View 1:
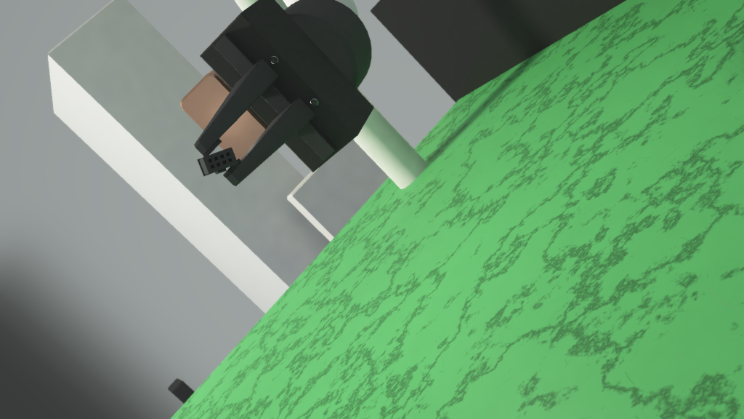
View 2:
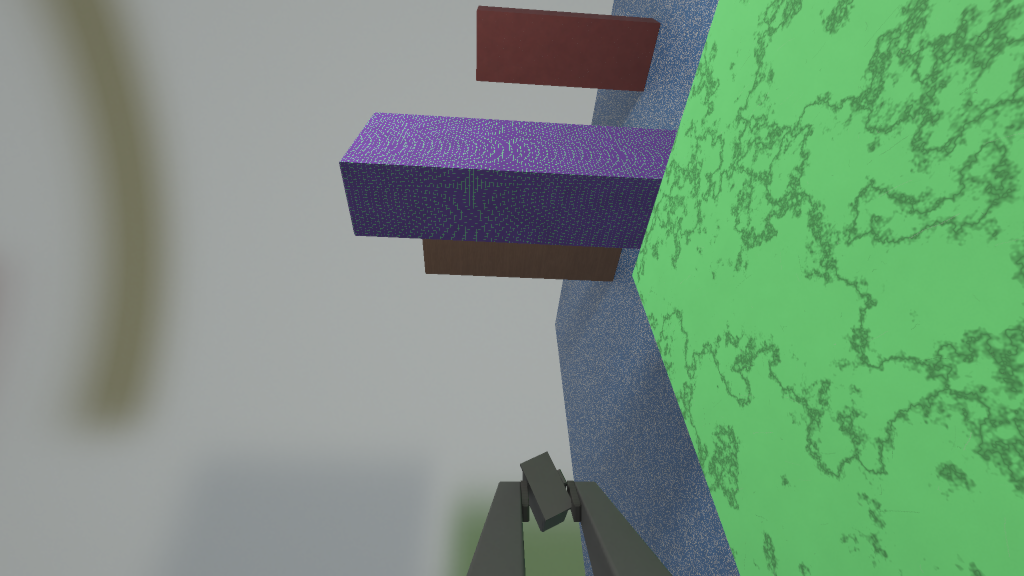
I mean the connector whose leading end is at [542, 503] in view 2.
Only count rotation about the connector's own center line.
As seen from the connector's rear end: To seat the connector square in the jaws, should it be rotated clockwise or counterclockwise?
Clockwise
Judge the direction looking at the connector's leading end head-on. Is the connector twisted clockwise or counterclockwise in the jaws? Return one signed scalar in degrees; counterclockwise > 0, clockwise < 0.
-24.1
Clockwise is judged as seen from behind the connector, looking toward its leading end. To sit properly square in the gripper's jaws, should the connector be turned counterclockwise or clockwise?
Clockwise
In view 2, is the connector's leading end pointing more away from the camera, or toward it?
Away
